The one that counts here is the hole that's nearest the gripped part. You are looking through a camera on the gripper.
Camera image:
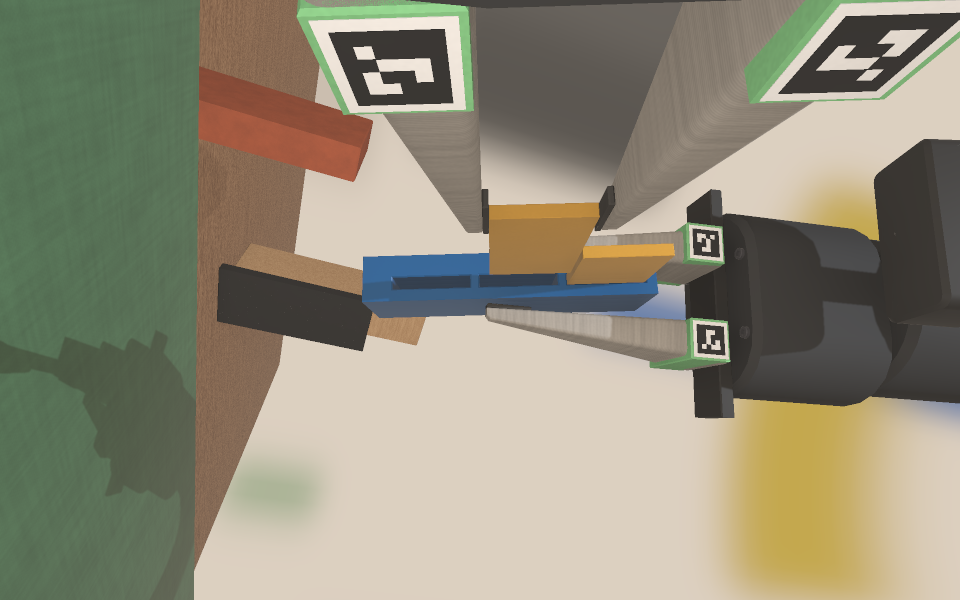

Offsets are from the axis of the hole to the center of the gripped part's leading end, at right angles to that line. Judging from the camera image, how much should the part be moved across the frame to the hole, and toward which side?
3 mm toward the left

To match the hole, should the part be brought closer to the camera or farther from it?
Closer

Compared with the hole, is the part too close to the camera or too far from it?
Too far

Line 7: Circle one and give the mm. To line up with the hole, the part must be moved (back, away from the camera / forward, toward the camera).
Forward, toward the camera, 3 mm
